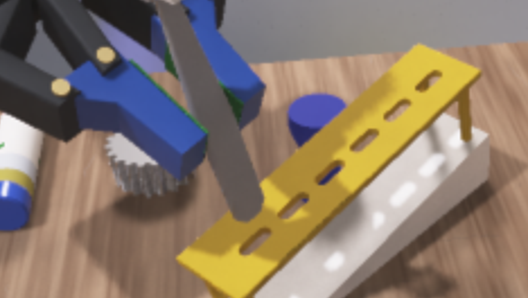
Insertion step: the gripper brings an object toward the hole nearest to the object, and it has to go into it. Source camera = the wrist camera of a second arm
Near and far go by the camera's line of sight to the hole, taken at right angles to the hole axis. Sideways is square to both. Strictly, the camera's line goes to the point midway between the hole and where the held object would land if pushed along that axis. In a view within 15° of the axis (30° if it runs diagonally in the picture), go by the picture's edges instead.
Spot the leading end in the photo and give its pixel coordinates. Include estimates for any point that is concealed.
(252, 215)

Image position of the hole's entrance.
(255, 241)

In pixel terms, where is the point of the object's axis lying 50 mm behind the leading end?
(205, 98)

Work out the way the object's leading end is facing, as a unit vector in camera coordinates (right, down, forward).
[0.11, 0.60, 0.79]

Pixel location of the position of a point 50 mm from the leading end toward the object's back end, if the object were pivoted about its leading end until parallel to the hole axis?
(205, 98)

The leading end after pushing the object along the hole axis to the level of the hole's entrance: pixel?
(262, 239)

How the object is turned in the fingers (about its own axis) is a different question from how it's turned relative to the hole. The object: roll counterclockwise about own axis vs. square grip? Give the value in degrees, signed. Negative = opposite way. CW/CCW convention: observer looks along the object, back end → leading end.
0

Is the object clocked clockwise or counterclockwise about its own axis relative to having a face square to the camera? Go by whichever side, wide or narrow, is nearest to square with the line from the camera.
Counterclockwise

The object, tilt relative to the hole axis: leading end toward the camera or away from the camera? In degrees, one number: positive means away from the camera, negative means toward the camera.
0
